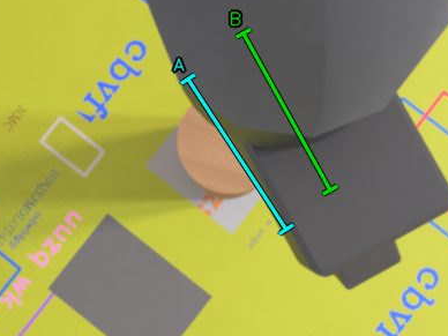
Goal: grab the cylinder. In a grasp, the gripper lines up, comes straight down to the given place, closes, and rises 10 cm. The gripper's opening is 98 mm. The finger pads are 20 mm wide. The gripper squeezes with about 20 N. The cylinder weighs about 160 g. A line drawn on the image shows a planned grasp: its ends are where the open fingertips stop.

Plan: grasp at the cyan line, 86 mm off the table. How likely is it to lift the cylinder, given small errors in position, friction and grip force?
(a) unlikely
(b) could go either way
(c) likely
c
